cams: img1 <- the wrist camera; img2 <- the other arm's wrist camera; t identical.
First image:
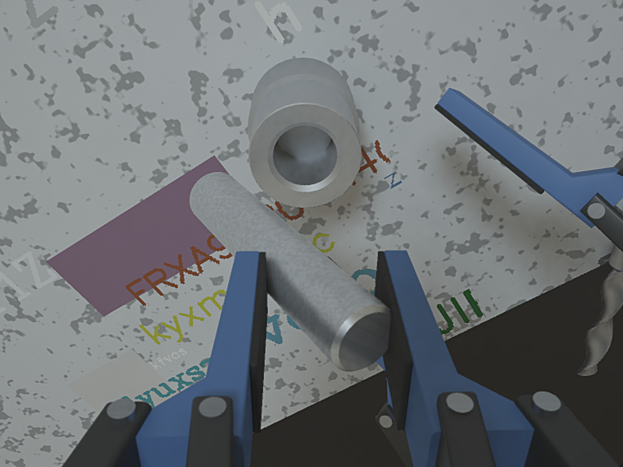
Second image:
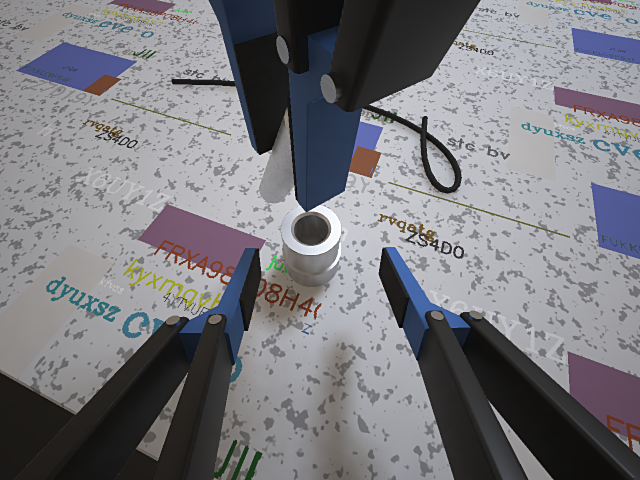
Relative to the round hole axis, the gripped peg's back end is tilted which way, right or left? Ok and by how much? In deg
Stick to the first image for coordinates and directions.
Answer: 29° right

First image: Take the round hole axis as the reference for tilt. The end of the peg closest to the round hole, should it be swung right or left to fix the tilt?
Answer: It should be swung right.

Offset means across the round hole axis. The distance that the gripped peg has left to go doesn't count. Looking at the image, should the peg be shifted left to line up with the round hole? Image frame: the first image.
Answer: No

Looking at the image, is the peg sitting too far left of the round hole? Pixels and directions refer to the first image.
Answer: Yes

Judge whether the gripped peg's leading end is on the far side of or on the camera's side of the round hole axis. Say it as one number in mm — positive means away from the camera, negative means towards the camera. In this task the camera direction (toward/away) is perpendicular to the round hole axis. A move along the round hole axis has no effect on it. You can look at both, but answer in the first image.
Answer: 12.1

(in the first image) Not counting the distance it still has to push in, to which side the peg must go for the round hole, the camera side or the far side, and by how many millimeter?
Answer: To the camera side, 12.1 mm.

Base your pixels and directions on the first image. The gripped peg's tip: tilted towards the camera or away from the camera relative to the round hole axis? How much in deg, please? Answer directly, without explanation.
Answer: 6° away

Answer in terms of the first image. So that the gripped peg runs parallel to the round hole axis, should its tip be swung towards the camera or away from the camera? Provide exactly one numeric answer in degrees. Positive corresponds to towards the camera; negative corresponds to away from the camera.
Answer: 6
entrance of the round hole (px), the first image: x=305, y=158
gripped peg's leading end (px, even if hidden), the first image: x=213, y=195
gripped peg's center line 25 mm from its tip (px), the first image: x=245, y=226
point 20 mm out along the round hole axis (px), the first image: x=306, y=183
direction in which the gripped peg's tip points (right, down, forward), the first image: [-0.52, -0.42, 0.74]
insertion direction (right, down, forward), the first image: [-0.04, -0.50, 0.86]
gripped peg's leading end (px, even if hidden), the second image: x=272, y=190
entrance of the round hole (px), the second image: x=311, y=228
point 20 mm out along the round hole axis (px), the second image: x=310, y=210
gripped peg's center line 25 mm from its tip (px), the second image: x=279, y=178
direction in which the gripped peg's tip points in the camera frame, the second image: [-0.31, 0.08, 0.95]
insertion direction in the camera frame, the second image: [-0.01, 0.48, 0.88]
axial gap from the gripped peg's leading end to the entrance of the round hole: 12.4 mm
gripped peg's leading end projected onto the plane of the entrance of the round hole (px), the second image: x=275, y=202
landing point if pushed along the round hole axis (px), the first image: x=217, y=179

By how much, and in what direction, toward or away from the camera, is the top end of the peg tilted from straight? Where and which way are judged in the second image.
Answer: 26° toward the camera

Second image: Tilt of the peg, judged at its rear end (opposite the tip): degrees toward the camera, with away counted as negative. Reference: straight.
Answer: 26°

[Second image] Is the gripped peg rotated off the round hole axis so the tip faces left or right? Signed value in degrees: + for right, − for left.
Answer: -14

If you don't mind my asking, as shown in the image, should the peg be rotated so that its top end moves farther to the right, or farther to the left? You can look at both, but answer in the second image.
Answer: Its top end should move 14° farther to the left.
